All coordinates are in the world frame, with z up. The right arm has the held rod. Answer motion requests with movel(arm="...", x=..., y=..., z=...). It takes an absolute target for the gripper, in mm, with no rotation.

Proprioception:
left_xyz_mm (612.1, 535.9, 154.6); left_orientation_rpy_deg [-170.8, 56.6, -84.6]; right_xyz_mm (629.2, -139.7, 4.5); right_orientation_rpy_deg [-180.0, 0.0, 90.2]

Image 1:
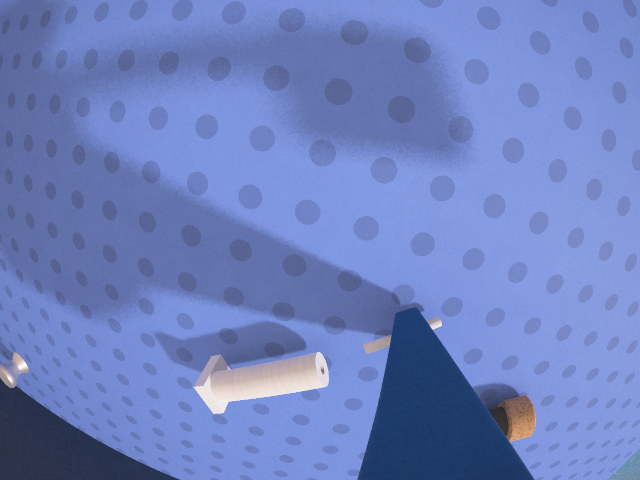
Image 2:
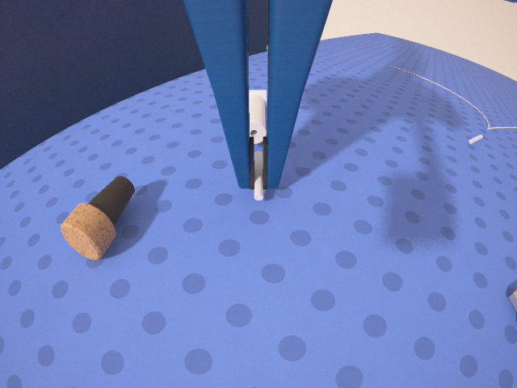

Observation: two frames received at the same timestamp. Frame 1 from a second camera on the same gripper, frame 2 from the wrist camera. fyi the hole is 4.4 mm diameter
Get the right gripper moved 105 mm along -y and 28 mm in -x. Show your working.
Now at (629.2, -139.7, 4.5)
Move by (-28.0, -105.0, 0.0)
x: 629.2 - 28.0 = 601.2
y: -139.7 - 105.0 = -244.7
z: 4.5 + 0.0 = 4.5
So: movel(arm="right", x=601.2, y=-244.7, z=4.5)
